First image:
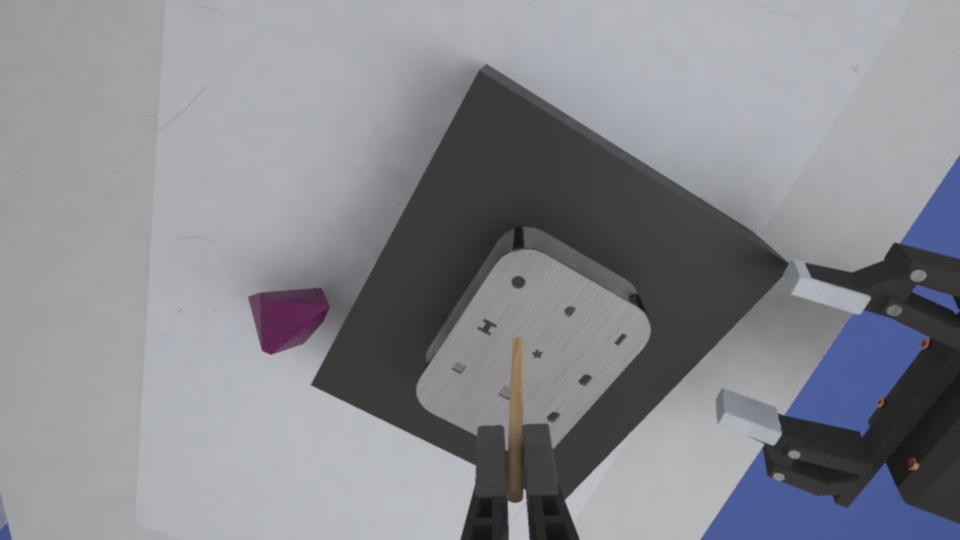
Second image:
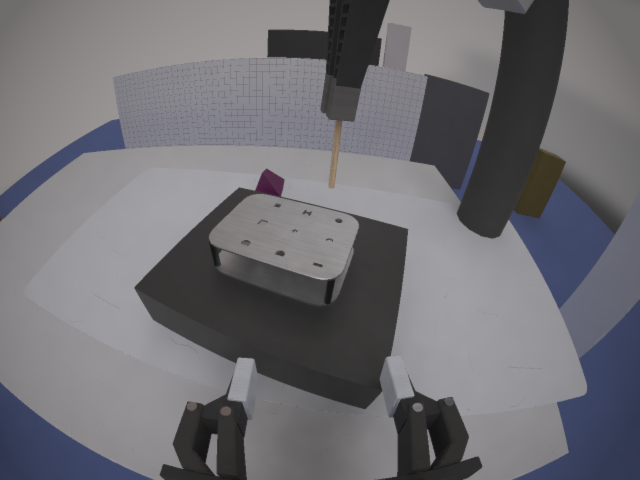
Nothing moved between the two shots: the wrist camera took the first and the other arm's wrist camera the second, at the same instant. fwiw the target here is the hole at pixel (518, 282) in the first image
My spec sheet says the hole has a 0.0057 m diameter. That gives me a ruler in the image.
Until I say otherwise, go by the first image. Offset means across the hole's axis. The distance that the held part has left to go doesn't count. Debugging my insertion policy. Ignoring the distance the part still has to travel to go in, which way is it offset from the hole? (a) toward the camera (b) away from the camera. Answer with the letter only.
b
